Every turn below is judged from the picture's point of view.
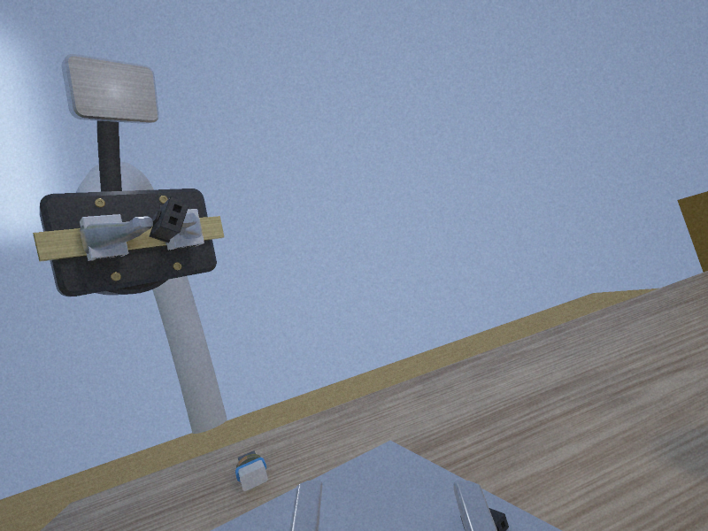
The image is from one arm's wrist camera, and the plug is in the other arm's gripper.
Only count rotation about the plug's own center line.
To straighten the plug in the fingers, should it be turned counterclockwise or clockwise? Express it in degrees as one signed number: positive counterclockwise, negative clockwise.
28

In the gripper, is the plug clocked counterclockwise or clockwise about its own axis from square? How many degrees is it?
Clockwise, 28°
